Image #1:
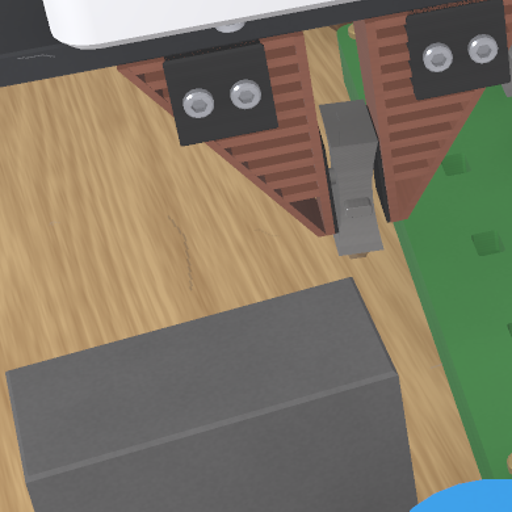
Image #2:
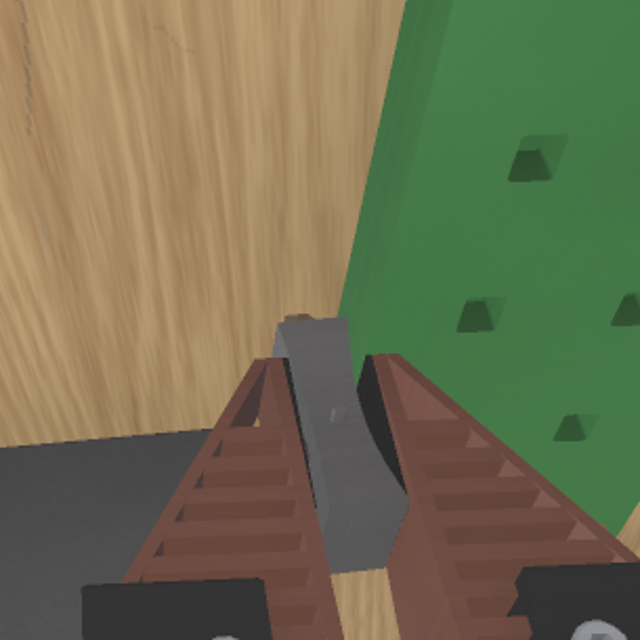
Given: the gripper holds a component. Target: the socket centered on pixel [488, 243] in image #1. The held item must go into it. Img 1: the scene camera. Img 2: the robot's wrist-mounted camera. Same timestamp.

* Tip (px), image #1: (356, 251)
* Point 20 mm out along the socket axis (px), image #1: (478, 157)
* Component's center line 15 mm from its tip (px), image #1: (351, 186)
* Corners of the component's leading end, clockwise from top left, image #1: (346, 246), (362, 244), (366, 257), (350, 259)
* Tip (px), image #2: (294, 325)
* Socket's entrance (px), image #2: (481, 315)
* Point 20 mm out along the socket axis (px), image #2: (529, 452)
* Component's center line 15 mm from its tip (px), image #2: (325, 428)
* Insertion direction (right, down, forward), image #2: [-0.04, -0.69, 0.72]
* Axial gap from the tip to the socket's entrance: 3 mm
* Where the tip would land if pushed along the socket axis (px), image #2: (291, 309)
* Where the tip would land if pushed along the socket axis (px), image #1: (357, 262)
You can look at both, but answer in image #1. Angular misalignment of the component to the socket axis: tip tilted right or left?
Left
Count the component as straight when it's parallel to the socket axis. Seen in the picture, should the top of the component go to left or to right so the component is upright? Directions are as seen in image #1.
left
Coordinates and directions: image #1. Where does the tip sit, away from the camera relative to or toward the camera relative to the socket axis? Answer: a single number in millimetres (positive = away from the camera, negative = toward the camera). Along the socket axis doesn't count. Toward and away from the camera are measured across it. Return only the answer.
0
